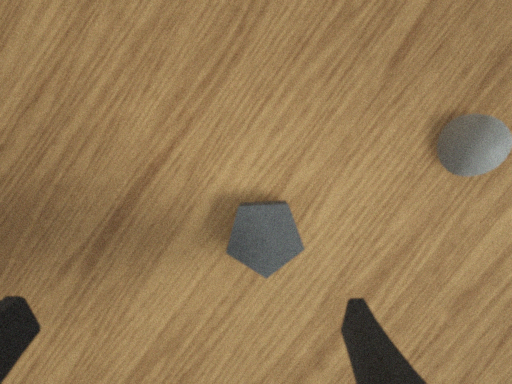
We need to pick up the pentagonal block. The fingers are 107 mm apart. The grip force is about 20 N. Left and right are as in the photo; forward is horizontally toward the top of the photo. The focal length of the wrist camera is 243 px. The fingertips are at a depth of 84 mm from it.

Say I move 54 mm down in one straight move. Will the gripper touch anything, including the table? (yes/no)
yes
